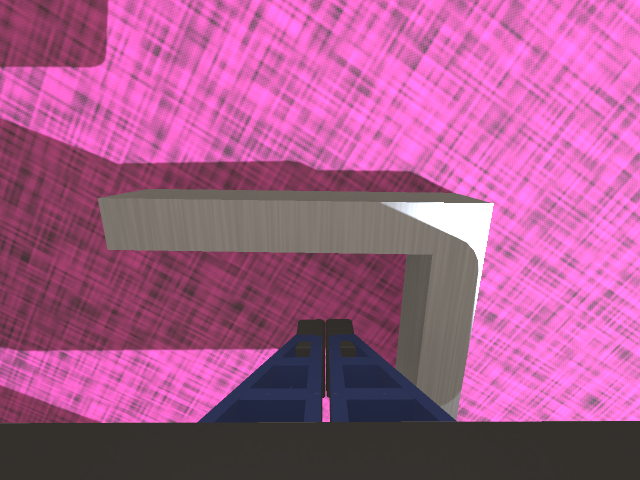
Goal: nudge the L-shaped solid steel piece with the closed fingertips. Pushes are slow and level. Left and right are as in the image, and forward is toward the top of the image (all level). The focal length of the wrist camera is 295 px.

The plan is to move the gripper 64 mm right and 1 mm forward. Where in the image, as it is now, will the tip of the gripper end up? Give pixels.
(496, 340)

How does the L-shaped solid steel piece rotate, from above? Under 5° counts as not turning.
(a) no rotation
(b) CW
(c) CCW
c

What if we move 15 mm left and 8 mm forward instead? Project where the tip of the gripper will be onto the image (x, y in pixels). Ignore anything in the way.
(284, 323)

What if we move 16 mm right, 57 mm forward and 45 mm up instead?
(419, 216)
